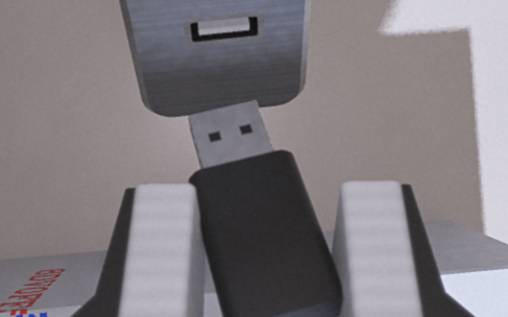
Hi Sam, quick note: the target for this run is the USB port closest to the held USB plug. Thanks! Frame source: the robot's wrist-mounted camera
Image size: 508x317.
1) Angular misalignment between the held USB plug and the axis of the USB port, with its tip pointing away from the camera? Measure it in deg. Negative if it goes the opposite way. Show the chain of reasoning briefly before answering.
If it were straight, the held USB plug would be seen about 51° from end-on
It's seen about 54° from end-on
Its rear end leans 54 - 51 = 3° farther from the camera, so its tip points closer to the camera
Answer: -3

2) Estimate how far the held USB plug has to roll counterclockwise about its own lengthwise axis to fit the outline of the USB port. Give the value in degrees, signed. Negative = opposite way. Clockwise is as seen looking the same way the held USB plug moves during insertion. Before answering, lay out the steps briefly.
Across its tip, its midline runs from (188, 122) to (256, 106)
Matched to the USB port, that would run from (188, 122) to (256, 107)
So it's rolled about 1° counterclockwise
Answer: -1

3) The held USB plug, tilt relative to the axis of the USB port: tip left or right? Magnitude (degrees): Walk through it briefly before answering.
Tip at (222, 114)
30 mm back along its center line: (272, 271)
If it were straight, that would be at (243, 274)
The difference has a component of 29.3 px right
At about 6.85 px/mm, that's 29.3 / 6.85 = 4.3 mm
Its rear end leans asin(4.3 / 30) = 8° that way, so its tip points left
Answer: 8° left

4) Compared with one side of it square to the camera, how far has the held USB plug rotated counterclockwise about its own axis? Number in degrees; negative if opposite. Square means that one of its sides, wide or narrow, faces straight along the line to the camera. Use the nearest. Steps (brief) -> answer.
Across its tip, its midline runs from (188, 122) to (256, 106)
Square to the camera, that would run from (189, 125) to (255, 104)
So it's rolled about 7° clockwise
Answer: -7

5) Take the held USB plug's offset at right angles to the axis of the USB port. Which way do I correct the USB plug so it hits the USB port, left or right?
right

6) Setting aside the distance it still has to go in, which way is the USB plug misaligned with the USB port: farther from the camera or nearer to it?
Farther

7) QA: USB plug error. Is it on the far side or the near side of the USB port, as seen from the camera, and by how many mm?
Far side, 1.8 mm

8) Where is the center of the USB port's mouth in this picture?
(224, 29)

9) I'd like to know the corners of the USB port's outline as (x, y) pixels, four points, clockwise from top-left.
(189, 22), (257, 15), (258, 35), (192, 42)

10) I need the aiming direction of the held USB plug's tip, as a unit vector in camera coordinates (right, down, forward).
[-0.27, -0.78, 0.57]

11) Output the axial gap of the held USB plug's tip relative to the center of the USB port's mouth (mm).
18.8

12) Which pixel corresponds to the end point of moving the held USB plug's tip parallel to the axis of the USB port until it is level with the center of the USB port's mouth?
(212, 37)
